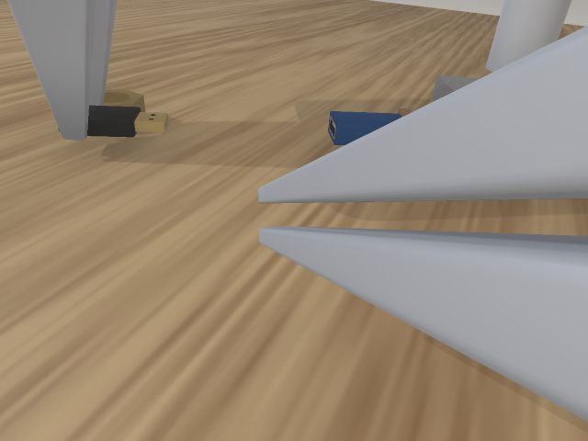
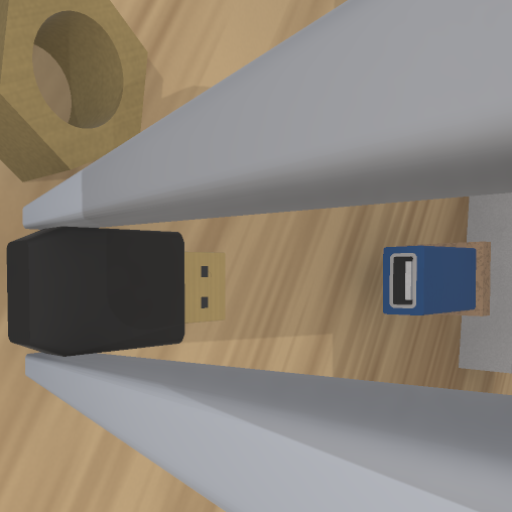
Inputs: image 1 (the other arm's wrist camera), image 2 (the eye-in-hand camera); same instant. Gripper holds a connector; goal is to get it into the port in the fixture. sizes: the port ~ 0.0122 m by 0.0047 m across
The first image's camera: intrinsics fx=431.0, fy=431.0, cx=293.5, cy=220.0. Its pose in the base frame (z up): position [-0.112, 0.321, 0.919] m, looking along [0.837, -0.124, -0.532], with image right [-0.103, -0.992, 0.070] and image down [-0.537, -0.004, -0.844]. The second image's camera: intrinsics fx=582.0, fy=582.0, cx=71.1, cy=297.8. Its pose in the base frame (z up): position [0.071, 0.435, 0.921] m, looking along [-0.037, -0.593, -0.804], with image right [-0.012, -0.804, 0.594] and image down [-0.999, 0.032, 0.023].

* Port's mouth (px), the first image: (332, 127)
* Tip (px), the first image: (166, 122)
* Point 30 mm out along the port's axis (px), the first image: (265, 125)
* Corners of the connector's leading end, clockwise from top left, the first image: (168, 112), (169, 122), (165, 132), (164, 122)
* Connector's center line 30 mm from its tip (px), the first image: (92, 120)
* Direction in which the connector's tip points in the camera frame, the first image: [0.99, 0.00, 0.12]
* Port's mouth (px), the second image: (402, 280)
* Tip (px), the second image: (216, 286)
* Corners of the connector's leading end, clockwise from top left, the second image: (206, 253), (226, 252), (226, 320), (206, 318)
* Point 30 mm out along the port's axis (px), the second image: (339, 282)
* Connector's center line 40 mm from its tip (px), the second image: (26, 292)
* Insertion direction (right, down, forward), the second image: [0.80, -0.03, 0.59]
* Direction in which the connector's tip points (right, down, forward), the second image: [0.81, -0.03, 0.59]
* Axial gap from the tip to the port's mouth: 71.8 mm
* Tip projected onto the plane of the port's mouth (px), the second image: (402, 280)
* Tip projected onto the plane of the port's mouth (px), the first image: (332, 127)
